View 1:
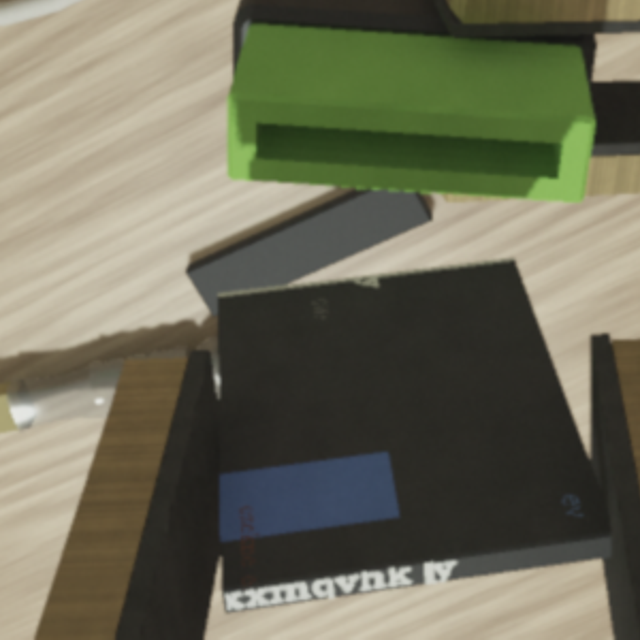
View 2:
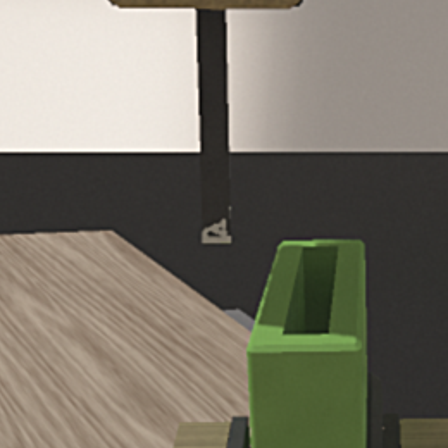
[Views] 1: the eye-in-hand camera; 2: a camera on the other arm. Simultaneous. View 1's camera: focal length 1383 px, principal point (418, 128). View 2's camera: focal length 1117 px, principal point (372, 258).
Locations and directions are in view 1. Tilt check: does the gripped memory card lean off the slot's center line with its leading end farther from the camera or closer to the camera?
farther
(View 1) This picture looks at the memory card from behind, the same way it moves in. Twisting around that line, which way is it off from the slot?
Counterclockwise.
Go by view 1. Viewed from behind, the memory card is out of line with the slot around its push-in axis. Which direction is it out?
Counterclockwise
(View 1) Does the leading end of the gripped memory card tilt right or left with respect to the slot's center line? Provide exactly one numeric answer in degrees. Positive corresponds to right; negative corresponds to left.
-8.7
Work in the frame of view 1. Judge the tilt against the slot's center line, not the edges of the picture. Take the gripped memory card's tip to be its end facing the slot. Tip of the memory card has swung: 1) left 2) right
1
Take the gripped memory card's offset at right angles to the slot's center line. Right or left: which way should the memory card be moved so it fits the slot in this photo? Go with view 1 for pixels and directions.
right
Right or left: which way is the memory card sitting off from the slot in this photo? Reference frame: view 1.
left
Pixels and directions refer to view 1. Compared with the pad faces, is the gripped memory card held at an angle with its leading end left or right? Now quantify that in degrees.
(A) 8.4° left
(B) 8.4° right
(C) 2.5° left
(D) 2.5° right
A
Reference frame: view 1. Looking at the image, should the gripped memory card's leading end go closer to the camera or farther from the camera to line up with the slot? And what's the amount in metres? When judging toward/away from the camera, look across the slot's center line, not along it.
closer, 0.0081 m
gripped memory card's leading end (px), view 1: (368, 284)
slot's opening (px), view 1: (408, 151)
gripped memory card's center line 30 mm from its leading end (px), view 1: (418, 550)
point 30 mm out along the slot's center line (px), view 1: (396, 385)
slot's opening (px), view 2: (314, 284)
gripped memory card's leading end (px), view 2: (217, 188)
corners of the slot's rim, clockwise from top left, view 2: (302, 246), (338, 245), (328, 334), (282, 335)
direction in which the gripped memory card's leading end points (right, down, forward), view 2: [-0.03, 0.91, 0.41]
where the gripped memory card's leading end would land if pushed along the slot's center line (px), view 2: (222, 277)
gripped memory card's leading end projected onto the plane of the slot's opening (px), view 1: (372, 230)
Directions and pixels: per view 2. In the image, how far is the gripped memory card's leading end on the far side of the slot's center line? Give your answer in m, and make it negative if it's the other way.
0.0034
